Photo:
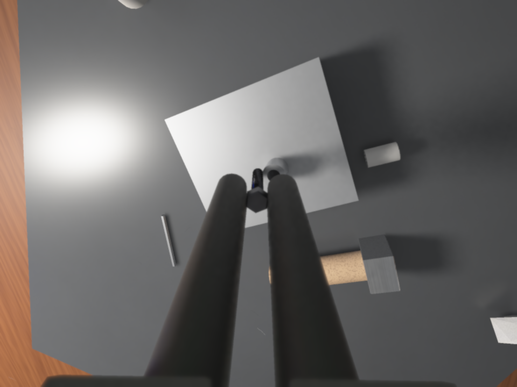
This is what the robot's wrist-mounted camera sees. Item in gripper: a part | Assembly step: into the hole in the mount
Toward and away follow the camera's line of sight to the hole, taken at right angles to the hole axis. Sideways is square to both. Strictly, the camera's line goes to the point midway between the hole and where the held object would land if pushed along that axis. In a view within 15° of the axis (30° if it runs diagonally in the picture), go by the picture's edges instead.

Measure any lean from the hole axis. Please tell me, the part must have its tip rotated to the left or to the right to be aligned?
To the right.
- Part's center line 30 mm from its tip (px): [257, 194]
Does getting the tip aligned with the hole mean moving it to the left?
No
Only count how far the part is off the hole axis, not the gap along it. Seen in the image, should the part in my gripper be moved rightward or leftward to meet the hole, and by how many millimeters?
Rightward, 9 mm
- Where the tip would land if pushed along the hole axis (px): [258, 172]
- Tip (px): [257, 172]
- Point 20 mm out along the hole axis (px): [267, 189]
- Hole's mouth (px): [273, 176]
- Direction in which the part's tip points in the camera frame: [0.01, -0.39, 0.92]
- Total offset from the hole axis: 9 mm
